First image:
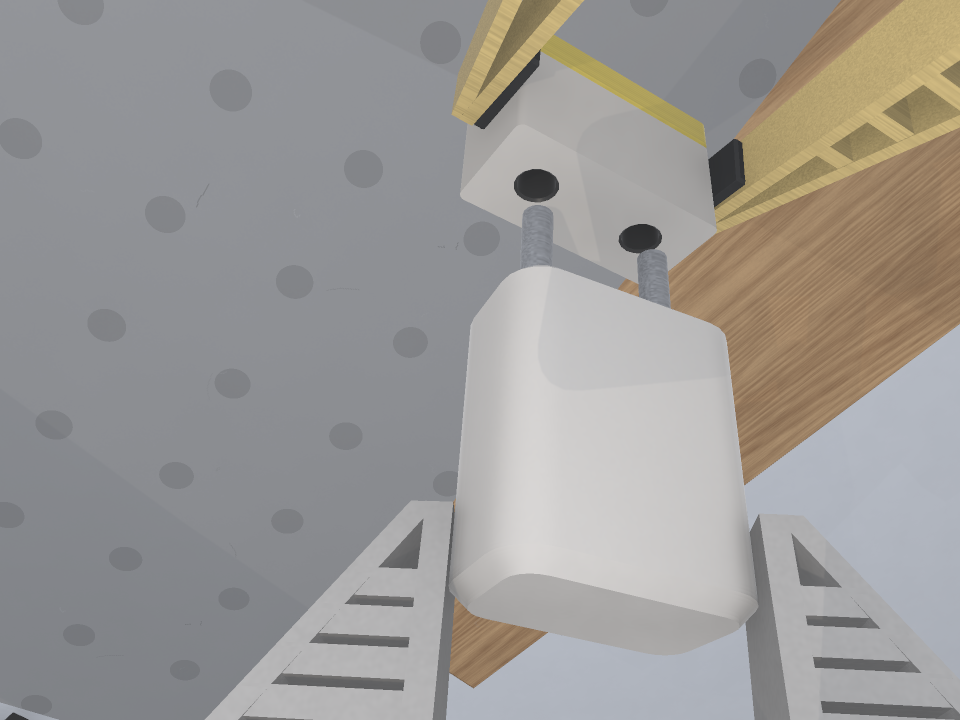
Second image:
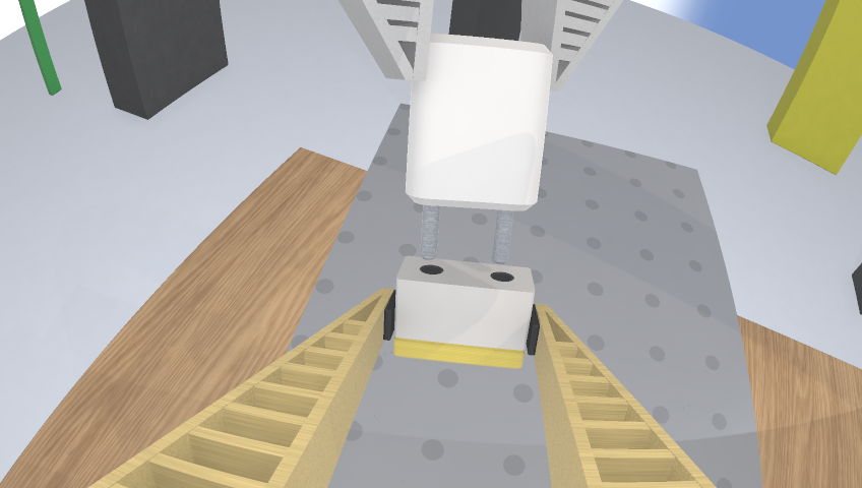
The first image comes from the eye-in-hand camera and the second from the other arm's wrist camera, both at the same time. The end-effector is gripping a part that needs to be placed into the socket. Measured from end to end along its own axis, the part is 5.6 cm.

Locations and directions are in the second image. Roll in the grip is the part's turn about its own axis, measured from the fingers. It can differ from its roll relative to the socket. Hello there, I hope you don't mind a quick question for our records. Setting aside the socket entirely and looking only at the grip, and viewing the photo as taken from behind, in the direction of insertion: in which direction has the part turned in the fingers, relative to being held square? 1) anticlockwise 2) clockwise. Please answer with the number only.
2

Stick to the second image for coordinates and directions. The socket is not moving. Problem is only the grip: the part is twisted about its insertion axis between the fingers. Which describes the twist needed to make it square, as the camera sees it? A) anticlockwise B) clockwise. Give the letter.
A

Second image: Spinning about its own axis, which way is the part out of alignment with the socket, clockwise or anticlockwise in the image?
It's out anticlockwise.

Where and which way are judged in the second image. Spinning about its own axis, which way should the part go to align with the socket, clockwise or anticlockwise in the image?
It should go clockwise.

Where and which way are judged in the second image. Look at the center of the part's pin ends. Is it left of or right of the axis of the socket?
Left

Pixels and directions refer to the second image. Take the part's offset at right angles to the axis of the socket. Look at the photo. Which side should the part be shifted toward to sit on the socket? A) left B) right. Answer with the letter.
B

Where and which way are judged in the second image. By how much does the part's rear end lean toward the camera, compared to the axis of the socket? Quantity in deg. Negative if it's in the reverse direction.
0.0

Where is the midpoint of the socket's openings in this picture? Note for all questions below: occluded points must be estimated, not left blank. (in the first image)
(589, 213)

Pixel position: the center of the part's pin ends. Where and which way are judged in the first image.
(596, 235)

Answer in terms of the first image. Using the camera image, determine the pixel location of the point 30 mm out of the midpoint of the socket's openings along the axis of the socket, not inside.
(591, 383)

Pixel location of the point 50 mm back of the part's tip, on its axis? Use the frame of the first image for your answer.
(602, 562)

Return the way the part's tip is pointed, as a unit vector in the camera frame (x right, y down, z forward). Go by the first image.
[0.06, -0.82, 0.57]

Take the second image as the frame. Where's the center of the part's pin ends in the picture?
(464, 259)

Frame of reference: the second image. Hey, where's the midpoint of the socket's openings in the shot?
(466, 273)

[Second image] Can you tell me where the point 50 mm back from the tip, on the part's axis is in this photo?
(480, 65)

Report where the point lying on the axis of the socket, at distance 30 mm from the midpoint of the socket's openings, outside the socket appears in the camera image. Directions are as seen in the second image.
(477, 162)

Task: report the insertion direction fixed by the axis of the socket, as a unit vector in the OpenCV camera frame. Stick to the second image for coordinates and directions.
[-0.07, 0.94, 0.34]

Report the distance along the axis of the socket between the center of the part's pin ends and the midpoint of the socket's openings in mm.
4 mm

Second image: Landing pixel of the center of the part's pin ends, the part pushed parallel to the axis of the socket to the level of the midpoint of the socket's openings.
(462, 272)

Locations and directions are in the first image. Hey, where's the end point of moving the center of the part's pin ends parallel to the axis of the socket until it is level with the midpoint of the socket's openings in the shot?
(595, 216)
